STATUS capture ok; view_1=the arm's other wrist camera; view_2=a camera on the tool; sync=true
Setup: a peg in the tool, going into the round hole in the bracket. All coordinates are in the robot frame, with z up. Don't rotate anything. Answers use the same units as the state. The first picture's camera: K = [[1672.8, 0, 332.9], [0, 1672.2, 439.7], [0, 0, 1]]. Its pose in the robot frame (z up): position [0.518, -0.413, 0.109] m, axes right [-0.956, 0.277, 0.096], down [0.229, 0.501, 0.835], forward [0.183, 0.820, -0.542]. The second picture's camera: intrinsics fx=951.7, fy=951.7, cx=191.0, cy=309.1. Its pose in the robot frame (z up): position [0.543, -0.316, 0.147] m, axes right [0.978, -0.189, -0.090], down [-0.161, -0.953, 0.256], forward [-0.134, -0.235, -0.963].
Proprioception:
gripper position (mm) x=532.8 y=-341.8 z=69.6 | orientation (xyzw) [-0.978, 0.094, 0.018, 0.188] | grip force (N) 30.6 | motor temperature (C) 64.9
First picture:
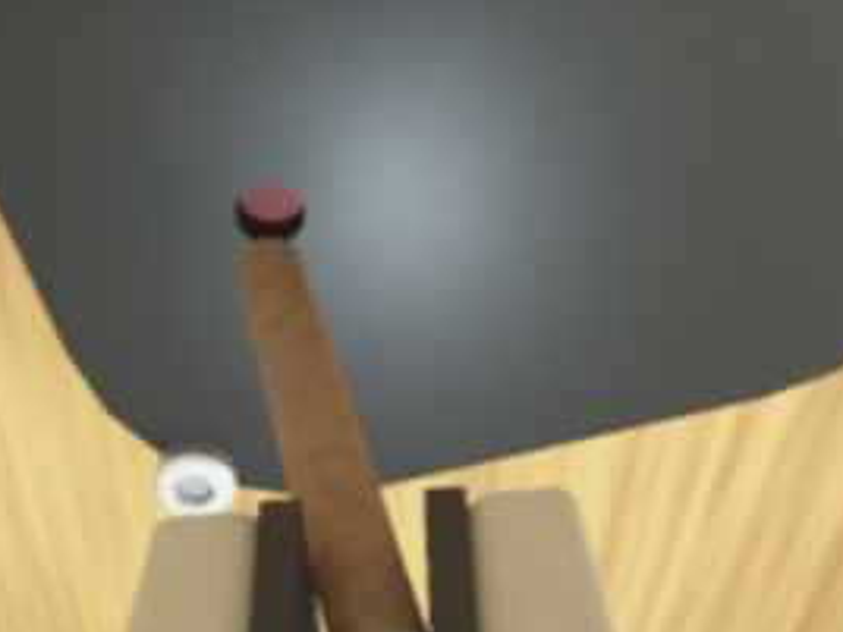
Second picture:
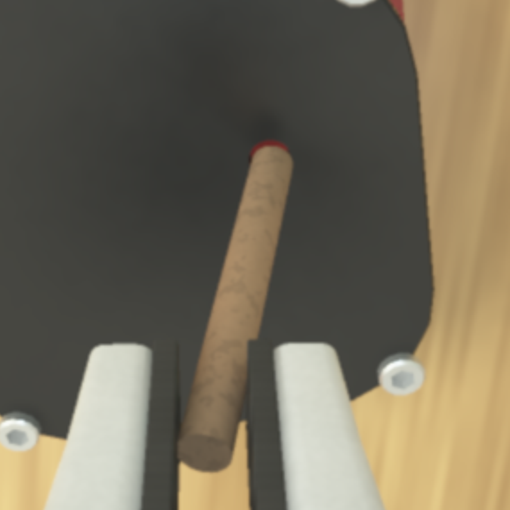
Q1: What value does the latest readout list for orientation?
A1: [-0.978, 0.094, 0.018, 0.188]
